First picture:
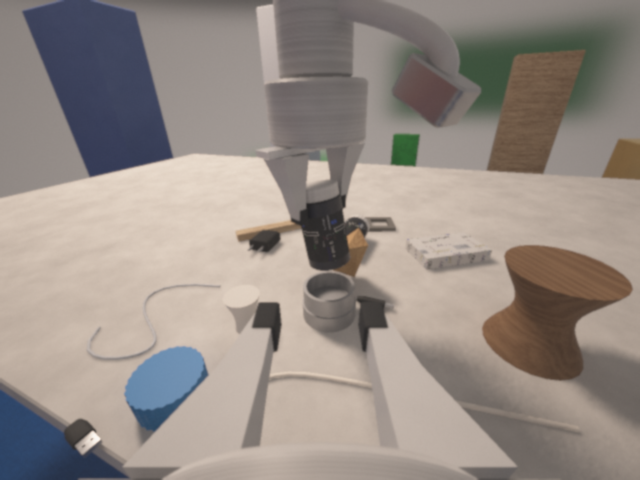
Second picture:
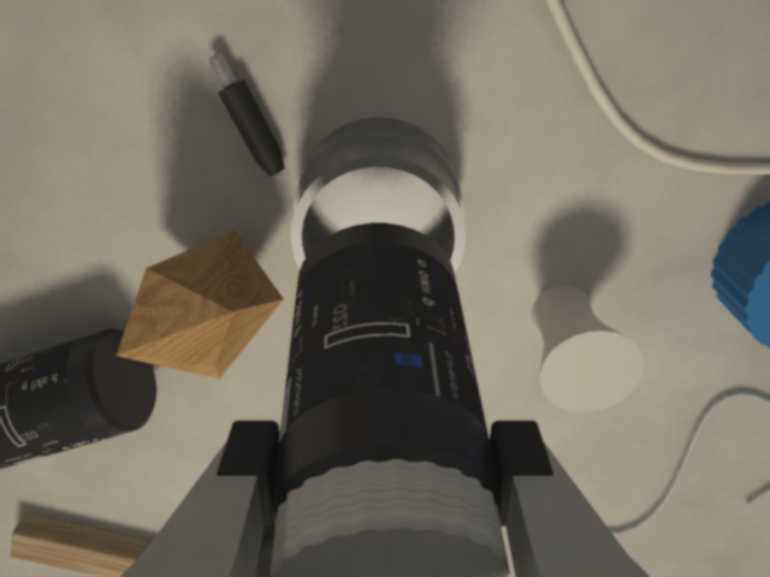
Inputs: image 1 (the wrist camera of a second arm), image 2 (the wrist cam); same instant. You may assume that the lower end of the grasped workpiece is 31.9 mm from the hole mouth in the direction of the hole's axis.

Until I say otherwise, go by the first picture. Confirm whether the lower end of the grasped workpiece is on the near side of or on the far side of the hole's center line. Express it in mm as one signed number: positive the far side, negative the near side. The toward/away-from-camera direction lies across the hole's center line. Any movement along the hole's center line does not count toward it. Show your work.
The first picture: leading end at (330, 261), hole at (328, 285)
The second picture: leading end at (376, 283), hole at (378, 241)
Let g be the gap along the axis, d the offset away from the first picture's camera, and s the offset to the right in the first picture
s ≈ 1.6 mm
In the first picture it looks 24.9 mm out along the axis: 0.8 g + 0.59 d = 24.9
In the second picture it looks -0.2 mm across the axis (right is positive): -0.71 d - 0.71 s = -0.2
Solving: g = 32.1 mm, d = -1.3 mm
=> -1.3
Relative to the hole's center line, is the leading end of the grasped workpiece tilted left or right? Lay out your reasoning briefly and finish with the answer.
Leading end at (330, 261)
50 mm back along its center line: (321, 217)
If it were straight, that would be at (329, 218)
The difference has a component of 8.0 px left
At about 1.01 px/mm, that's 8.0 / 1.01 = 7.9 mm
Its rear end leans asin(7.9 / 50) = 9° that way, so its leading end points right
=> right
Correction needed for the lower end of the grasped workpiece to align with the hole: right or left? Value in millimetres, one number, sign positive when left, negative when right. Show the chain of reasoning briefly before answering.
Leading end at (330, 261), hole at (328, 285)
Gap along the axis ≈ 31.9 mm
Pushed straight in, it lands at (330, 286)
Its miss has a component of 1.4 px right
Scale that way ≈ 0.89 px/mm
Offset = 1.4 / 0.89 = 1.6 mm
=> 1.6
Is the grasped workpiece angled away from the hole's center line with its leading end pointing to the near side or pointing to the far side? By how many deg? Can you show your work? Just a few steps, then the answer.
If it were straight, the grasped workpiece would be seen about 58° from end-on
It's seen about 64° from end-on
Its rear end leans 64 - 58 = 6° to the far side, so its leading end points to the near side
=> near side, 6°
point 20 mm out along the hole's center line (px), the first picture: (328, 270)
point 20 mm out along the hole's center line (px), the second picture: (377, 269)
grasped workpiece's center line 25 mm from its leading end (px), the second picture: (379, 347)
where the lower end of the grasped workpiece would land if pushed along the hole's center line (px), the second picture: (377, 235)
